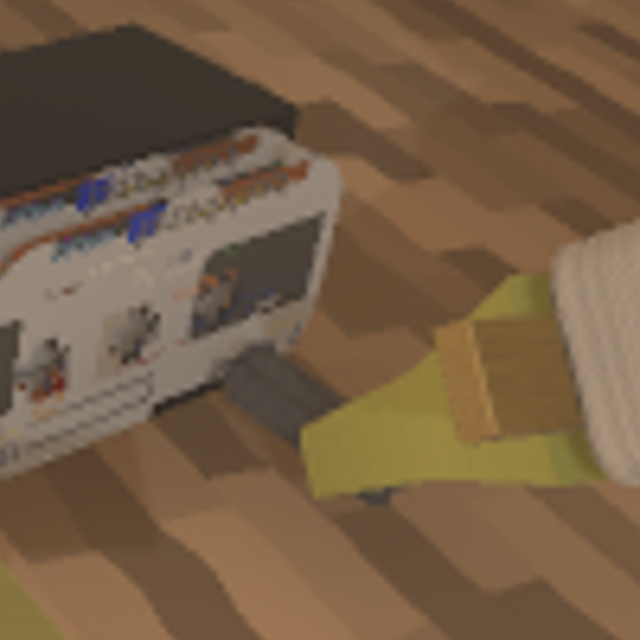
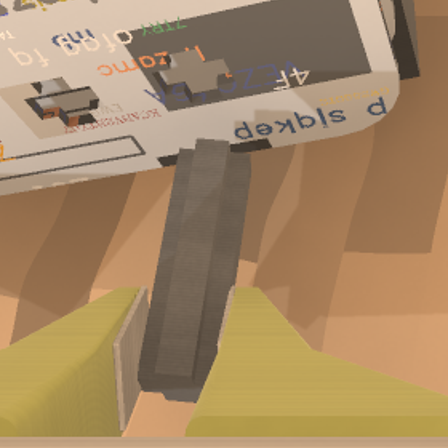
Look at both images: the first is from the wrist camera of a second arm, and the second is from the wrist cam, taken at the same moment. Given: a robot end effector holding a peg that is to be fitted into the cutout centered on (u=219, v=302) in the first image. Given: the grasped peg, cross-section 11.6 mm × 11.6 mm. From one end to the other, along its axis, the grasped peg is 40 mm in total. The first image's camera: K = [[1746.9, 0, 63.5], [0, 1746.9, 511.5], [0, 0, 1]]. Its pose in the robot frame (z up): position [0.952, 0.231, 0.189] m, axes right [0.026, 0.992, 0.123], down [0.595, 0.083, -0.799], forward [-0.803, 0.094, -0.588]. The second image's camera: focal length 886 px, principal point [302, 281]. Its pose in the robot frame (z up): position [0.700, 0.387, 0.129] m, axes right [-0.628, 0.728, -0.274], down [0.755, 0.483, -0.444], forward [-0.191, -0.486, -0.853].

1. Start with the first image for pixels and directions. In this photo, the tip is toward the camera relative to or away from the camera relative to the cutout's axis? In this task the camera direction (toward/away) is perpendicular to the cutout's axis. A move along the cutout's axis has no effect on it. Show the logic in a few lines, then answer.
The first image: tip at [244, 369], cutout at [219, 302]
The second image: tip at [216, 160], cutout at [193, 77]
Let g be the gap along the axis, d the offset away from the first image's camera, and s the offset downward in the first image
s ≈ 8.4 mm
In the first image it looks 10.9 mm out along the axis: 0.84 g + 0.54 d - 0.01 s = 10.9
In the second image it looks 4.6 mm across the axis (right is positive): 0.98 d - 0.18 s = 4.6
Solving: g = 9.1 mm, d = 6.2 mm
Answer: away

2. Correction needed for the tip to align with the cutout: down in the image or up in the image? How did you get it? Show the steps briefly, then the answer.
Tip at [244, 369], cutout at [219, 302]
Gap along the axis ≈ 9.0 mm
Pushed straight in, it lands at [211, 348]
Its miss has a component of 43.8 px down in the image
Scale that way ≈ 5.19 px/mm
Offset = 43.8 / 5.19 = 8.4 mm
Answer: up

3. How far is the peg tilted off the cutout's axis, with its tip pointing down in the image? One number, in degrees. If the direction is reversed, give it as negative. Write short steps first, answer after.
Tip at [244, 369]
10 mm back along its center line: [279, 394]
If it were straight, that would be at [282, 393]
The difference has a component of 2.8 px down in the image
At about 5.3 px/mm, that's 2.8 / 5.3 = 0.5 mm
Its tail end leans asin(0.5 / 10) = 3° that way, so its tip points up in the image
Answer: -3

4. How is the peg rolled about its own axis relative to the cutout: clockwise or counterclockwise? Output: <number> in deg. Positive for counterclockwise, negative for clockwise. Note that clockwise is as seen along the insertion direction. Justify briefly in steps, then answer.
Across its tip, its midline runs from [233, 396] to [255, 342]
Matched to the cutout, that would run from [239, 395] to [250, 343]
So it's rolled about 16° clockwise
Answer: -16

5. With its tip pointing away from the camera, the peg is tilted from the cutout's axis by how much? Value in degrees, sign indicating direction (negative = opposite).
5

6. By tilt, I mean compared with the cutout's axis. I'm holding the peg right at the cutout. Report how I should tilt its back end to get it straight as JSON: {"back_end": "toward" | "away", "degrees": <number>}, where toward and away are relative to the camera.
{"back_end": "away", "degrees": 5}

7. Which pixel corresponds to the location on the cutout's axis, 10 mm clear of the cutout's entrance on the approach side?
[257, 325]

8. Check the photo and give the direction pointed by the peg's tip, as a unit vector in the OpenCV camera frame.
[-0.59, -0.53, 0.61]

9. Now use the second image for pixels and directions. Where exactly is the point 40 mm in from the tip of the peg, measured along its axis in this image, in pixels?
[178, 387]

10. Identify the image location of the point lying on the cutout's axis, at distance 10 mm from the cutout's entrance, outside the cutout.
[190, 127]

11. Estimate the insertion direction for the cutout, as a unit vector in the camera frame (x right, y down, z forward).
[0.00, -0.89, 0.46]

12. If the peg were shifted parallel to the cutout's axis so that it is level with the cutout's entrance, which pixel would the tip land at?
[218, 116]
